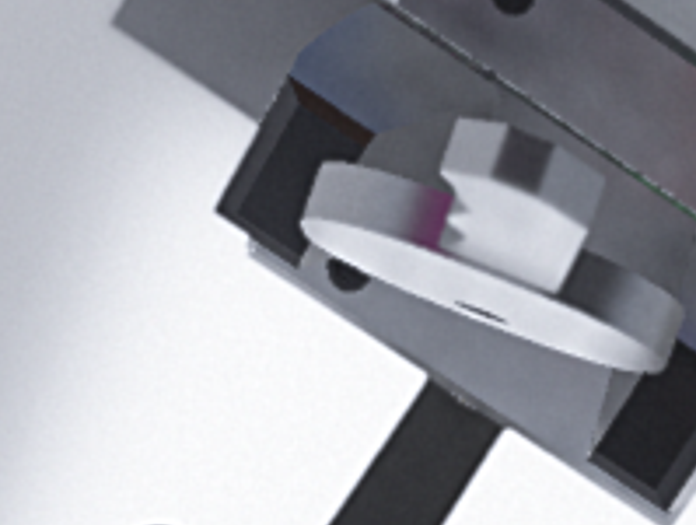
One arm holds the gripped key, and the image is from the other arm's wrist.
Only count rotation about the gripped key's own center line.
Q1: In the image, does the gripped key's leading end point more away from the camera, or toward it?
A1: Toward

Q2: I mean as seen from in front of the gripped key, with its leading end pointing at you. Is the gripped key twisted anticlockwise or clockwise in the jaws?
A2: Anticlockwise
